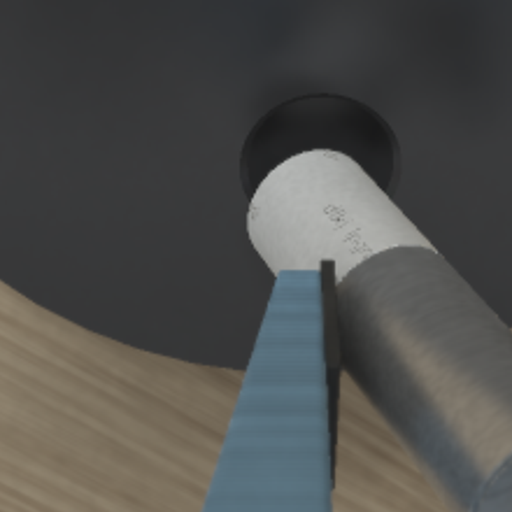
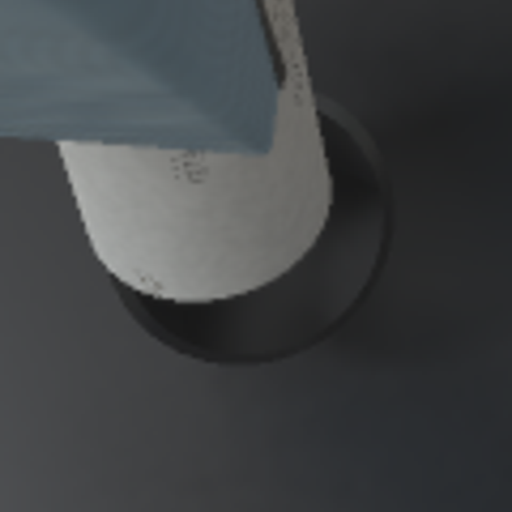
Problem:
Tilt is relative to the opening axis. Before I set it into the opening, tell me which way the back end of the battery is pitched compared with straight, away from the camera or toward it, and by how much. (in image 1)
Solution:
Away from the camera by 2.4°
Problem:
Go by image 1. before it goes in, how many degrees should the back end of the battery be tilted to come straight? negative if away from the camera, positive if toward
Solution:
+2.4°
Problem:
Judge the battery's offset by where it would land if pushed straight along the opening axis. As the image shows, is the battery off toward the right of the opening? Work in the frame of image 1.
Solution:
No
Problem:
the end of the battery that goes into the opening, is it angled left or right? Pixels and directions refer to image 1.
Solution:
left
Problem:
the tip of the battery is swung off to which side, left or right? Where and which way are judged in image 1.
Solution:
left
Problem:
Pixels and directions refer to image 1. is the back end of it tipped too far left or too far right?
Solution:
right
